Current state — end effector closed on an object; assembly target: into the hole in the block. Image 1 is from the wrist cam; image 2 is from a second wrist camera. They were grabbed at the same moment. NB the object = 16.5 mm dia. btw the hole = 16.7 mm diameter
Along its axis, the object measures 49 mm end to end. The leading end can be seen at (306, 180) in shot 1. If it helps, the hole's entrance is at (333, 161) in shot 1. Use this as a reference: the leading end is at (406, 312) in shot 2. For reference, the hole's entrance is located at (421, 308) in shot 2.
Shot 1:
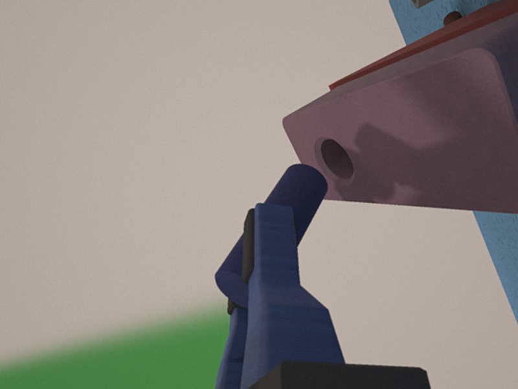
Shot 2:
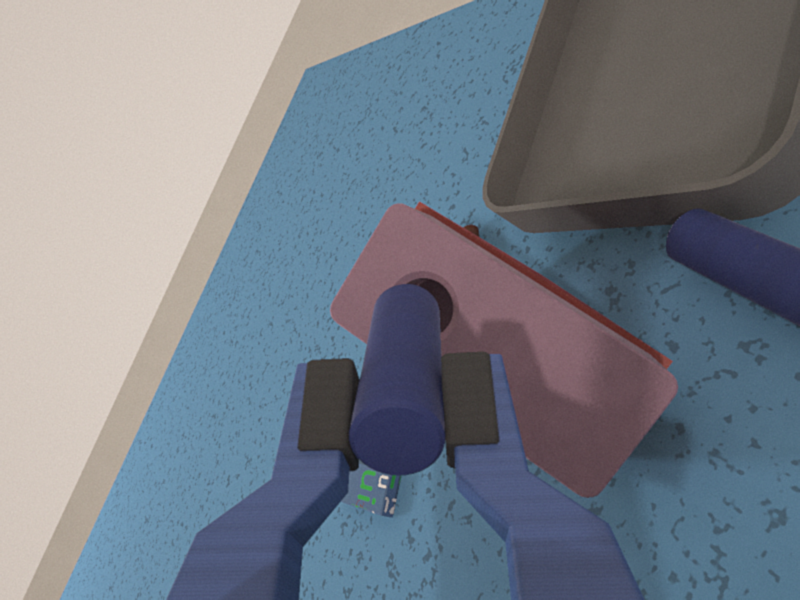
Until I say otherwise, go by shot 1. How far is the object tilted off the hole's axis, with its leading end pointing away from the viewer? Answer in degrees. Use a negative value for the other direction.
+19

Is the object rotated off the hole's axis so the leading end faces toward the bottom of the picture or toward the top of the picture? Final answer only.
Up

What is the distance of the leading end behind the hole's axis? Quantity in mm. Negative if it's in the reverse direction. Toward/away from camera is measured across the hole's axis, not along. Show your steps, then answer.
Shot 1: leading end at (306, 180), hole at (333, 161)
Shot 2: leading end at (406, 312), hole at (421, 308)
Let g be the gap along the axis, d the offset away from shot 1's camera, and s the offset downward in shot 1
s ≈ 0.4 mm
In shot 1 it looks 11.2 mm out along the axis: 0.85 g + 0.53 d = 11.2
In shot 2 it looks 4.0 mm out along the axis: 0.25 g + 0.82 d + 0.51 s = 4.0
Solving: g = 12.7 mm, d = 0.8 mm
=> +0.8

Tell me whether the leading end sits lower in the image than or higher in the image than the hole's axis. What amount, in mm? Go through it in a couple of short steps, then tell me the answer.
Leading end at (306, 180), hole at (333, 161)
Gap along the axis ≈ 12.8 mm
Pushed straight in, it lands at (332, 163)
Its miss has a component of 1.1 px toward the bottom of the picture
Scale that way ≈ 2.73 px/mm
Offset = 1.1 / 2.73 = 0.4 mm
=> Lower, 0.4 mm
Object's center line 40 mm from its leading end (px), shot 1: (253, 267)
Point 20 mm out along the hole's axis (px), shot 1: (291, 189)
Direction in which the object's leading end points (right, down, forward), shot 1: [0.46, -0.65, 0.60]
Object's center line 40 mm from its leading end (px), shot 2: (399, 410)
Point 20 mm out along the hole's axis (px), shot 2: (401, 314)
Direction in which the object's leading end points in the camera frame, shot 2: [0.04, -0.43, 0.90]
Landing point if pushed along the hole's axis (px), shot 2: (419, 309)

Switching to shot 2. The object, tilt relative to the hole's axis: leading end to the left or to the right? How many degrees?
Left, 12°
